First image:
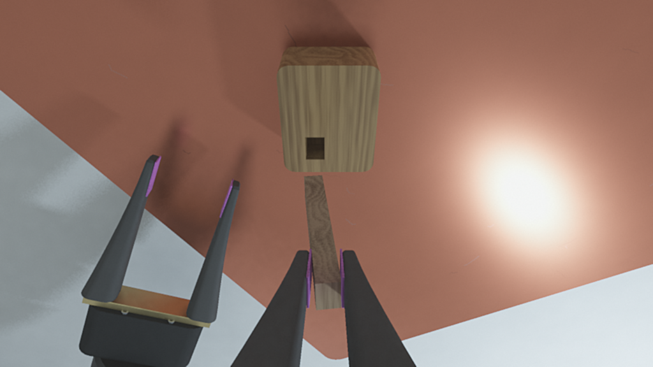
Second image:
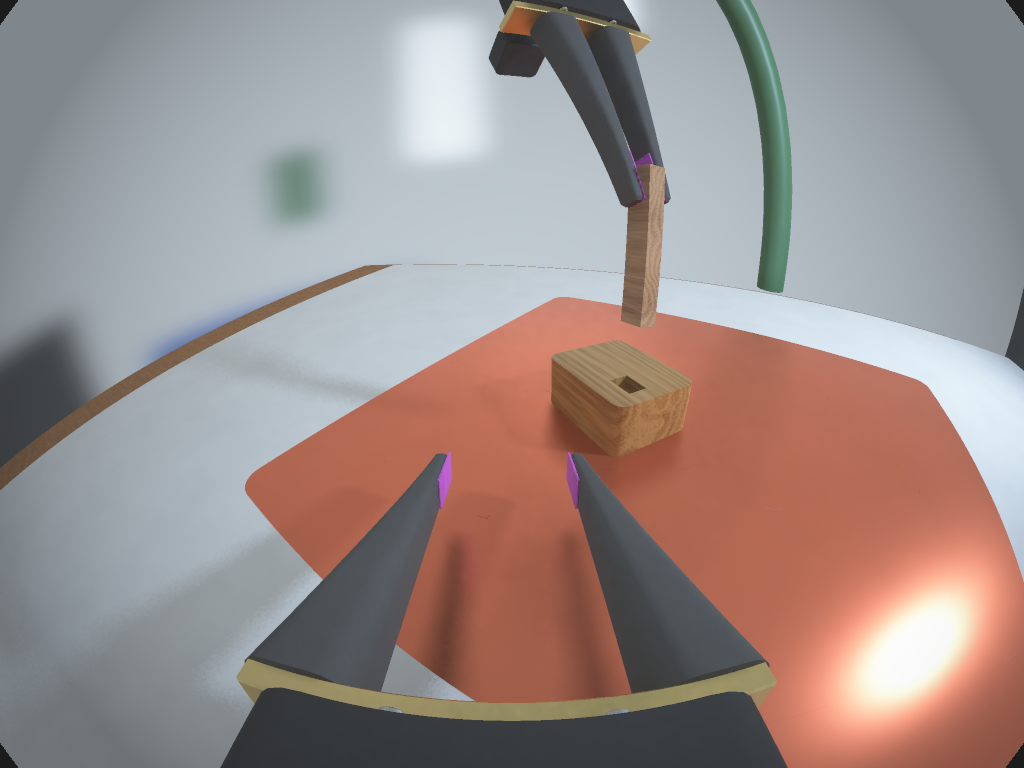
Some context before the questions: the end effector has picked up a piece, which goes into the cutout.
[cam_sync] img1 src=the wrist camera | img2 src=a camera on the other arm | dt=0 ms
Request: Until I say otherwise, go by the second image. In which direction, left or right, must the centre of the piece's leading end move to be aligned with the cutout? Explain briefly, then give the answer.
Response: Tip at [637, 323], cutout at [628, 384]
Gap along the axis ≈ 36.2 mm
Pushed straight in, it lands at [631, 386]
Its miss has a component of 3.2 px right
Scale that way ≈ 1.8 px/mm
Offset = 3.2 / 1.8 = 1.8 mm
So: Left
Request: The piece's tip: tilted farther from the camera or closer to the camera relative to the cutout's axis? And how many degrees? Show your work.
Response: If it were straight, the piece would be seen about 71° from end-on
It's seen about 79° from end-on
Its tail end leans 79 - 71 = 8° farther from the camera, so its tip points closer to the camera
So: 8° closer
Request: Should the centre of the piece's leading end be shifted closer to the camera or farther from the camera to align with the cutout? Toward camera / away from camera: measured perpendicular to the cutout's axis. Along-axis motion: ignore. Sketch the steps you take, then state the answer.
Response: The second image: tip at [637, 323], cutout at [628, 384]
The first image: tip at [313, 186], cutout at [315, 148]
Let g be the gap along the axis, d the offset away from the second image's camera, and s the offset to the right in the second image
s ≈ 1.8 mm
In the second image it looks 31.1 mm out along the axis: 0.88 g + 0.47 d = 31.1
In the first image it looks 21.7 mm out along the axis: 0.54 g - 0.65 d + 0.53 s = 21.7
Solving: g = 36.3 mm, d = -1.8 mm
So: Farther
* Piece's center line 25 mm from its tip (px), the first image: [317, 213]
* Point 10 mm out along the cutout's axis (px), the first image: [314, 157]
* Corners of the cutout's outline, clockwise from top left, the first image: [304, 137], [324, 137], [324, 159], [305, 159]
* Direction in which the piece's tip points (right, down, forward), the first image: [-0.11, -0.53, 0.84]
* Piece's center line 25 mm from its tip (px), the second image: [641, 274]
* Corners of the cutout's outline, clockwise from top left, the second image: [610, 380], [626, 375], [646, 388], [629, 393]
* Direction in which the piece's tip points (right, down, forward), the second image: [-0.02, 0.93, 0.36]
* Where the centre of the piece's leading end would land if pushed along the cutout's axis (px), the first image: [315, 151]
